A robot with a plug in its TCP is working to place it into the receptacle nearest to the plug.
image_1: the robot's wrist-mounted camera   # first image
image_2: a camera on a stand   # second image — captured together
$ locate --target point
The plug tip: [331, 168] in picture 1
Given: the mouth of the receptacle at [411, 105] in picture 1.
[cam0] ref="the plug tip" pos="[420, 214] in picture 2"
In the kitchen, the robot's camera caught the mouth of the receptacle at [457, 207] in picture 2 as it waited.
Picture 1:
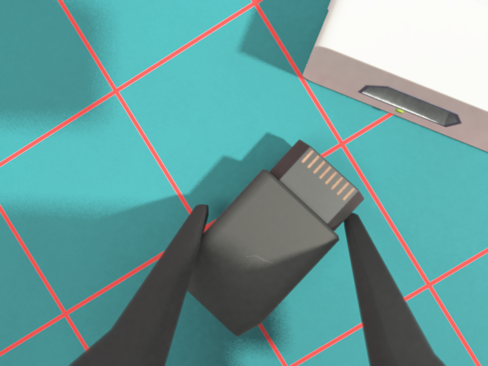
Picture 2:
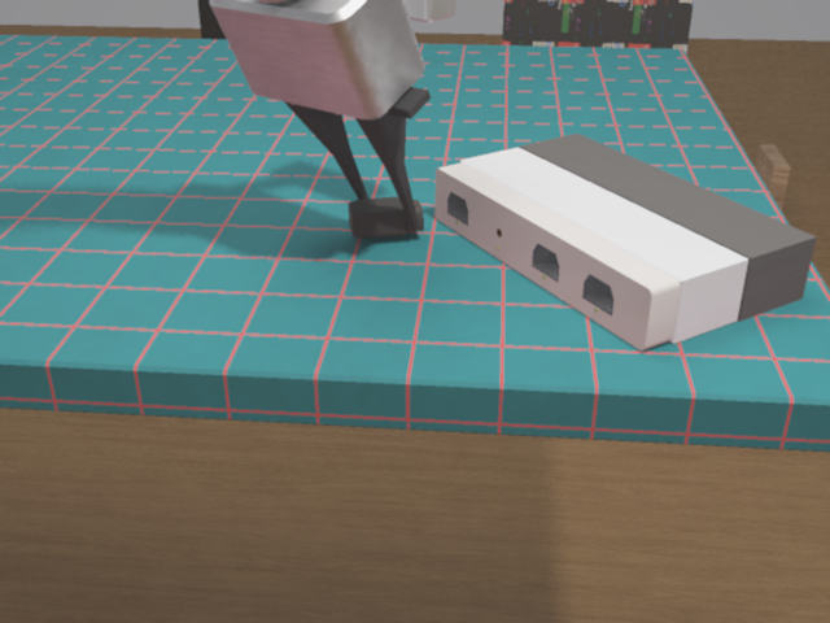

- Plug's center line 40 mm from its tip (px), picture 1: [219, 289]
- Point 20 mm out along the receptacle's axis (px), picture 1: [378, 185]
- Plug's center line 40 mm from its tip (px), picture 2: [356, 219]
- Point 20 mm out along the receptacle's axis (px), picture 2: [430, 214]
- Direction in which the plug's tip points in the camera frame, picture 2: [0.98, -0.09, 0.16]
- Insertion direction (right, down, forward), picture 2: [0.86, -0.25, 0.45]
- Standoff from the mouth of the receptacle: 0.0202 m
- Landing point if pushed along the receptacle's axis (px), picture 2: [448, 207]
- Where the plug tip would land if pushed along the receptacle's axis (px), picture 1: [363, 90]
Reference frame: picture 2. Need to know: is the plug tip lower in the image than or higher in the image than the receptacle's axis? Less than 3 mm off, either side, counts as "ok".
ok
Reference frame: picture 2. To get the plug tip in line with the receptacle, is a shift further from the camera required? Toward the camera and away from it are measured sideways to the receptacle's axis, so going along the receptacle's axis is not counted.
No
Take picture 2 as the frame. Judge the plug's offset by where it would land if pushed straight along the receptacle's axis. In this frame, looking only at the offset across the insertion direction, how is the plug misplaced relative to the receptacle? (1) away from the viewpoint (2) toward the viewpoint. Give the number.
1
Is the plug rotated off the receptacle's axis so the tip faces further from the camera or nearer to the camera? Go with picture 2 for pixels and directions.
Nearer
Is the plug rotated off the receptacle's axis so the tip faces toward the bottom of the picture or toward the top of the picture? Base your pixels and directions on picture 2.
Down
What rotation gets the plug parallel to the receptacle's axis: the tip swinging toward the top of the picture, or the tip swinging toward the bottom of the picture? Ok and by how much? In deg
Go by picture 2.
Up, 9.0°
